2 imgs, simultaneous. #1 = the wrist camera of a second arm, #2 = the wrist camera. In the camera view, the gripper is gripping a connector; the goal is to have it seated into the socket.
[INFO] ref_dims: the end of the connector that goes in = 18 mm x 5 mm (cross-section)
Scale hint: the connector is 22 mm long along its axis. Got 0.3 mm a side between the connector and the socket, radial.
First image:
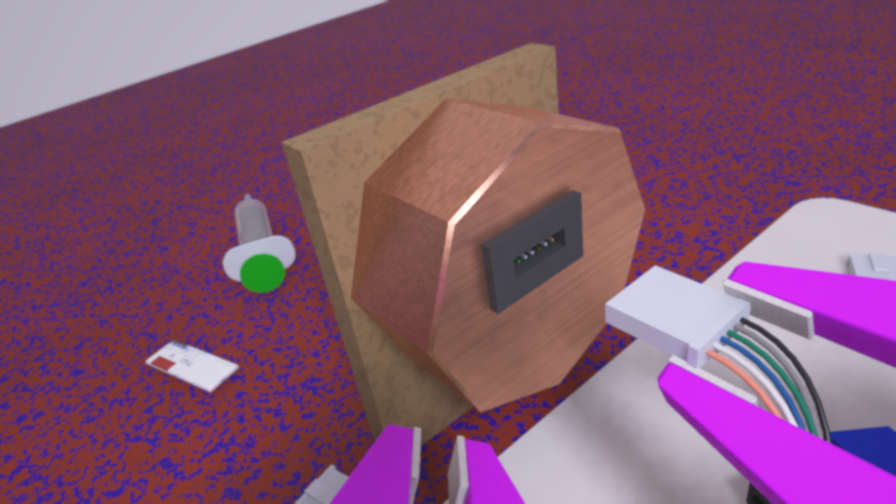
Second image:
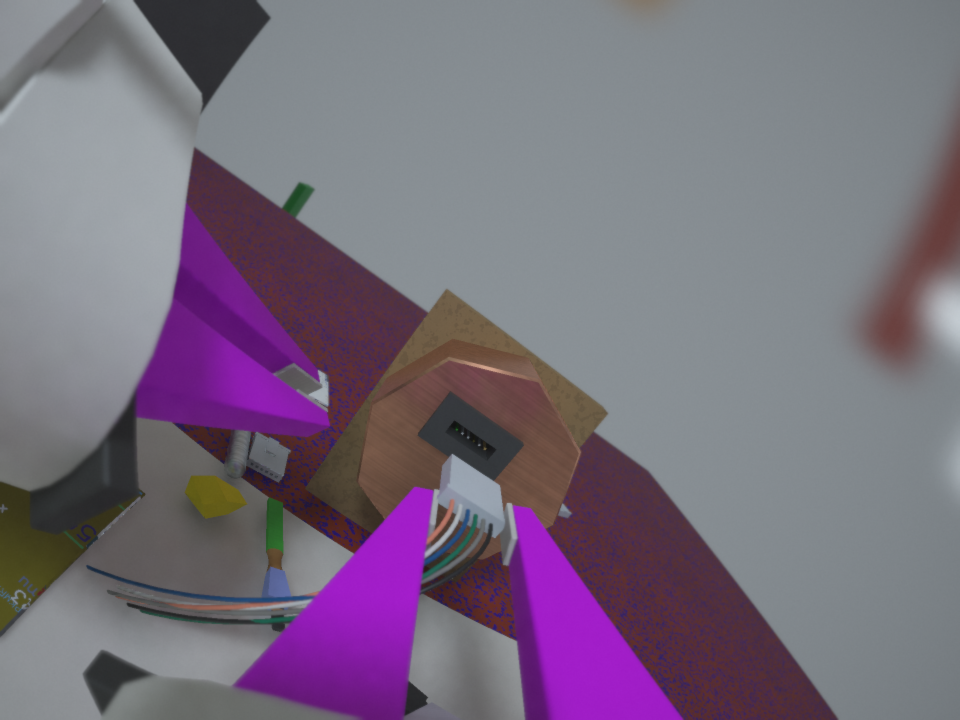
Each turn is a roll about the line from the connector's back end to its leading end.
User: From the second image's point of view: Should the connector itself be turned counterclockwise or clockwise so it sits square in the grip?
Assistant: counterclockwise

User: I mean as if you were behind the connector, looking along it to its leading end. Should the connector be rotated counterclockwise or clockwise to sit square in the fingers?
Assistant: counterclockwise

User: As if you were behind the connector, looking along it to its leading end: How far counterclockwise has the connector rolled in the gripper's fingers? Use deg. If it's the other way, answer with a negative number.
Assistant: -24

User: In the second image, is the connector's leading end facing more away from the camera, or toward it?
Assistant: away
